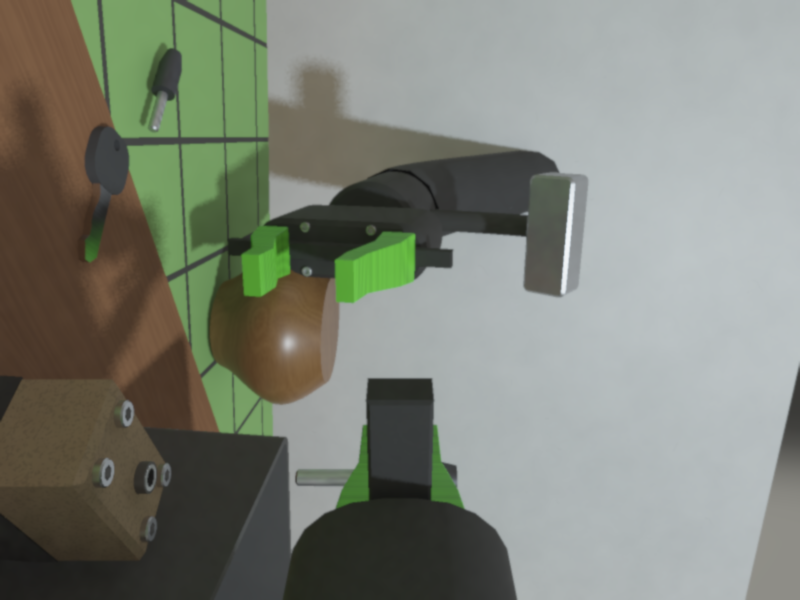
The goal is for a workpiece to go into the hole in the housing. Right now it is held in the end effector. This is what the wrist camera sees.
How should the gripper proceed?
It's lined up and straight, so push it straight in.
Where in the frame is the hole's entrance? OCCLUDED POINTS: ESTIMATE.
[150, 477]
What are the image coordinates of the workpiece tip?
[296, 477]
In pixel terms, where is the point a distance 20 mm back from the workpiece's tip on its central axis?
[379, 477]
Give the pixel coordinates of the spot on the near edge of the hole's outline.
[147, 477]
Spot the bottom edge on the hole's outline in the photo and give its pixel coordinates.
[149, 487]
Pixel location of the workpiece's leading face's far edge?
[297, 477]
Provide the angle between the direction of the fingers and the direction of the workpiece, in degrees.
90
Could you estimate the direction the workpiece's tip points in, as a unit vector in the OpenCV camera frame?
[-1.00, 0.00, 0.00]
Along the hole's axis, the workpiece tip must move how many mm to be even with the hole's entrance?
35.0 mm
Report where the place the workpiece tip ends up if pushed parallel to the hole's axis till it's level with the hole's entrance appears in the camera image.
[150, 477]
